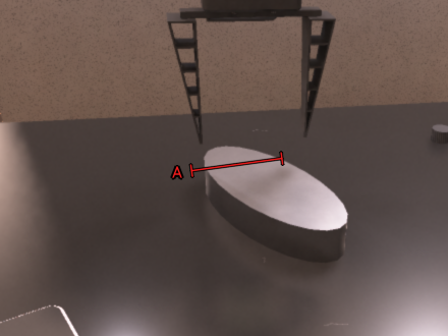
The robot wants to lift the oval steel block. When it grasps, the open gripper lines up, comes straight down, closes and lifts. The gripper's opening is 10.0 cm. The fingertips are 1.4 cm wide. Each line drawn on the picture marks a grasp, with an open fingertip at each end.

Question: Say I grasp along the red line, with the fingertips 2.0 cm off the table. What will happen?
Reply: It slips out of the fingers as they lift.
